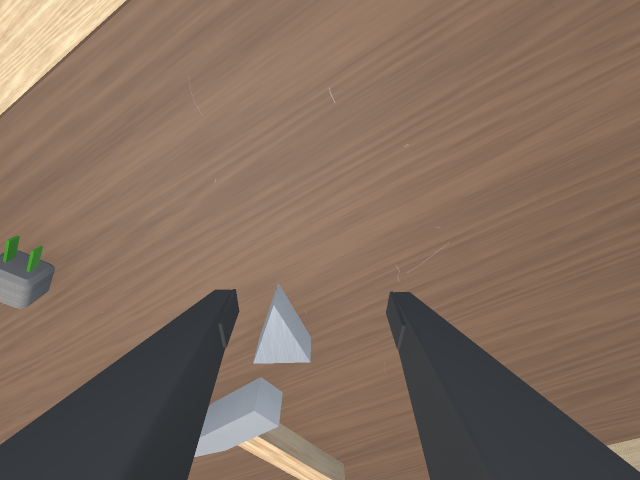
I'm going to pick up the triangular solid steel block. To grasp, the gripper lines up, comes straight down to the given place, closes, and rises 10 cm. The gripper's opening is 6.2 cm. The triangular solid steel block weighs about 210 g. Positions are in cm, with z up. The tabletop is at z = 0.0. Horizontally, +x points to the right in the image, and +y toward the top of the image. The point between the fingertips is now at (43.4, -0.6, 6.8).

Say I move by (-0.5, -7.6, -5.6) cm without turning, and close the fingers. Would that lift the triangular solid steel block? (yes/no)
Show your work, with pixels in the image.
Open fingertips: (266, 328) and (351, 329)
Their height above the table: 1.2 cm
Way in: a finger hits the triangular solid steel block at (264, 345).
Answer: no
